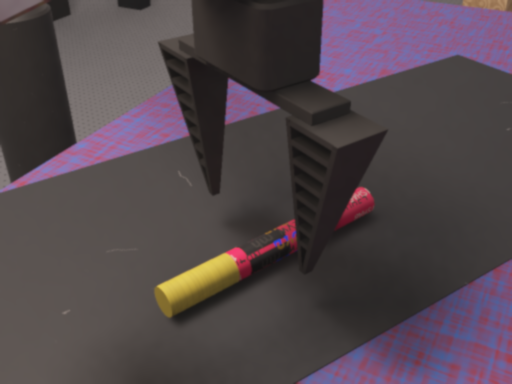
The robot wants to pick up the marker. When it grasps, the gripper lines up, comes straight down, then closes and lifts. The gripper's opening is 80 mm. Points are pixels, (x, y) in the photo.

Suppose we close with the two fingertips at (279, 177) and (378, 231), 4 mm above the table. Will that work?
Yes.
